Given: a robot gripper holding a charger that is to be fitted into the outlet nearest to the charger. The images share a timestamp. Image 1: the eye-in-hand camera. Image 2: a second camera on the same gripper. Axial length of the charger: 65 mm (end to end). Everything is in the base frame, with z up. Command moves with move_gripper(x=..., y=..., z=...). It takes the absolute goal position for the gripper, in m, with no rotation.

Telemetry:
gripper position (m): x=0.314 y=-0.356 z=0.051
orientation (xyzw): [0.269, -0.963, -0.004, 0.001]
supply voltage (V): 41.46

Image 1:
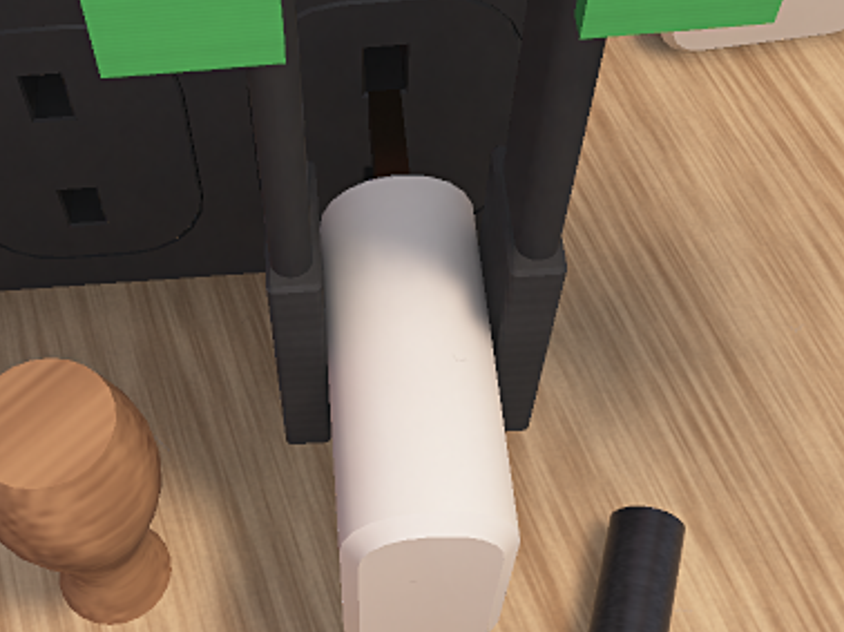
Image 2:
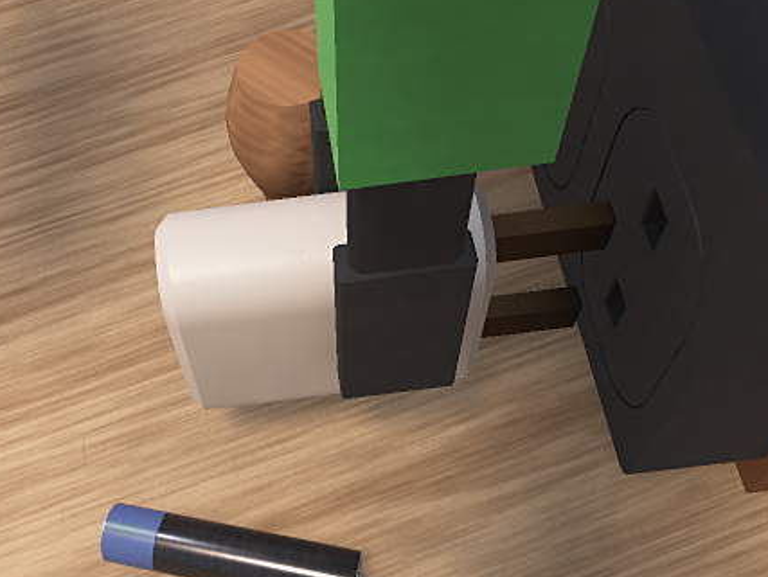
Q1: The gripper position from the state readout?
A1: x=0.314 y=-0.356 z=0.051
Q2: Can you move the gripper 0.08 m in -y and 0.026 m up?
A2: move_gripper(x=0.314, y=-0.436, z=0.077)
